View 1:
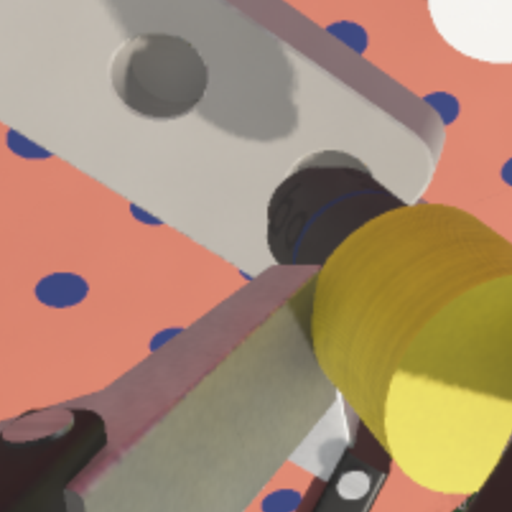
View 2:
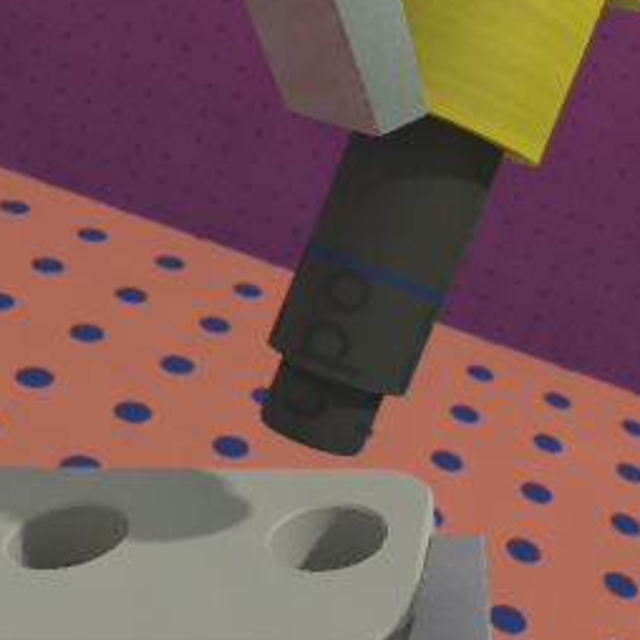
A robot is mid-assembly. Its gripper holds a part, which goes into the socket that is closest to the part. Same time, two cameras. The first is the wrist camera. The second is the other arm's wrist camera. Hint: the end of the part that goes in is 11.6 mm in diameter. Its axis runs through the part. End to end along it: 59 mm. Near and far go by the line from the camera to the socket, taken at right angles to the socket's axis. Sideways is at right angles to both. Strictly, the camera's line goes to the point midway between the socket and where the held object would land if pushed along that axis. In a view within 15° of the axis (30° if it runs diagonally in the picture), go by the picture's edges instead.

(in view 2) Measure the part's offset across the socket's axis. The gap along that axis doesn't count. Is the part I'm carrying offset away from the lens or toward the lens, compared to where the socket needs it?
It's offset away from the lens.

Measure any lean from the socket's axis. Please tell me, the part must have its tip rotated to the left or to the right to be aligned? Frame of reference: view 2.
To the right.

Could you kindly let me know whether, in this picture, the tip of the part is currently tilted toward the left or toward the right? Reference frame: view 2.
The tip is tilted toward the left.

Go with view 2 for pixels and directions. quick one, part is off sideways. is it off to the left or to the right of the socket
to the left

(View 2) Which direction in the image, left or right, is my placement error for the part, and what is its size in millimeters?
Left, 1.0 mm

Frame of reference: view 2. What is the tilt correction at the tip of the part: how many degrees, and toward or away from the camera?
14° away from the camera

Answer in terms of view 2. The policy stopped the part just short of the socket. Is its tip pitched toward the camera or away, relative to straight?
Its tip is pitched toward the camera.

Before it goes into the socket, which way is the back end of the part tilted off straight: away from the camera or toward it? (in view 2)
The back end is tilted 14° away from the camera.
